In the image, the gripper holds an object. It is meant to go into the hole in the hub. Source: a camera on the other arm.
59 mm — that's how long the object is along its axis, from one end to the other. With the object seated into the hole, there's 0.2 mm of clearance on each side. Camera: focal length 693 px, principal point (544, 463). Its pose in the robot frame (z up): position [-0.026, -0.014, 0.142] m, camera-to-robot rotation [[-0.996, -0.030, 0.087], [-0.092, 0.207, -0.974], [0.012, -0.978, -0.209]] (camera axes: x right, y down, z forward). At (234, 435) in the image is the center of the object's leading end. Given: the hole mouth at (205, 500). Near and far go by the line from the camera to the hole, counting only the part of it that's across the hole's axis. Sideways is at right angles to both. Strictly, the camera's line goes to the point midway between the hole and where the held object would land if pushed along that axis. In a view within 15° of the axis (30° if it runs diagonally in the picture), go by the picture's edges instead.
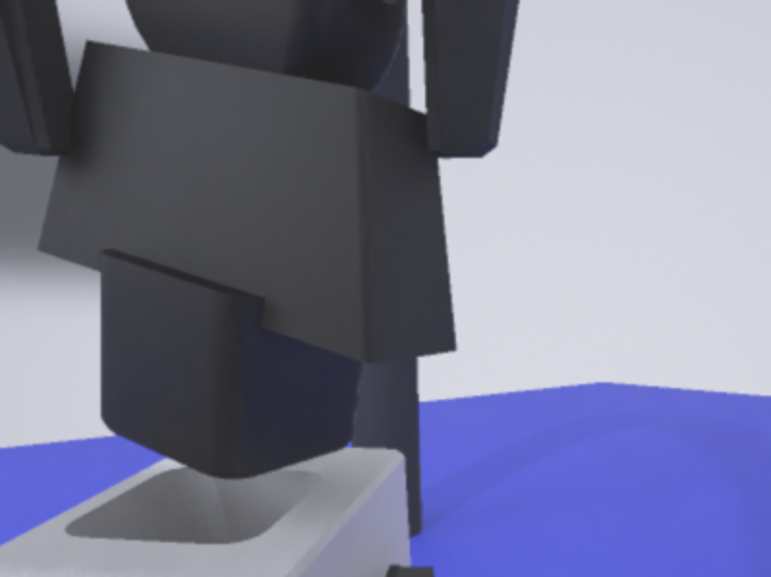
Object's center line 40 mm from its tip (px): (257, 89)
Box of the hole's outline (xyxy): [46, 465, 332, 546]
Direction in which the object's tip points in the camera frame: [-0.21, 0.92, 0.33]
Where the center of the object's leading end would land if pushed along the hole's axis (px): (242, 487)
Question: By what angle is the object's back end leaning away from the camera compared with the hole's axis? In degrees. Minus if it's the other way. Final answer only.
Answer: -6
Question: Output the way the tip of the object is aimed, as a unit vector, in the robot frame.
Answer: [0.21, -0.12, -0.97]
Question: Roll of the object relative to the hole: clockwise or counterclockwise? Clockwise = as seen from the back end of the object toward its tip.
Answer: Clockwise
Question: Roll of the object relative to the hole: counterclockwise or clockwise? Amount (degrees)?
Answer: Clockwise, 20°
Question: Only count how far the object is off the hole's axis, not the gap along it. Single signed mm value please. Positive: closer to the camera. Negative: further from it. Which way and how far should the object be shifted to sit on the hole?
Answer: 2.9
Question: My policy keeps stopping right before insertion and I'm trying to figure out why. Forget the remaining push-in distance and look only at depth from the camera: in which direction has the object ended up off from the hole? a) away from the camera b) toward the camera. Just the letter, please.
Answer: a
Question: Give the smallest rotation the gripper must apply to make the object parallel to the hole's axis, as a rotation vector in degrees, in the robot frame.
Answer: [-1, 11, -1]
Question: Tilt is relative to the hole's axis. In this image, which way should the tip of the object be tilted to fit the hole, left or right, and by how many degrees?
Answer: Right, 10 degrees
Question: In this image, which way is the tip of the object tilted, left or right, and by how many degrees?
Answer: Left, 10 degrees
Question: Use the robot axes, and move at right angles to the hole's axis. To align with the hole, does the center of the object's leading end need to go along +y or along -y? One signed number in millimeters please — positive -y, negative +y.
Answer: -4.7
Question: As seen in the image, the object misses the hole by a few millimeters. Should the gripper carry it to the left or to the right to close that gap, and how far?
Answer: To the left, 4.4 mm
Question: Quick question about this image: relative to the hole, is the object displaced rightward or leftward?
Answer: It's displaced rightward.
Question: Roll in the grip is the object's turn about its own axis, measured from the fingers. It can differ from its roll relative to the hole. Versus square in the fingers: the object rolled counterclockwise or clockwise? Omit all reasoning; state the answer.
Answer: Clockwise
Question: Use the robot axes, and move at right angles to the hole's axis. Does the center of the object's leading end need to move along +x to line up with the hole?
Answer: Yes
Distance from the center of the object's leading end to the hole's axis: 5.2 mm
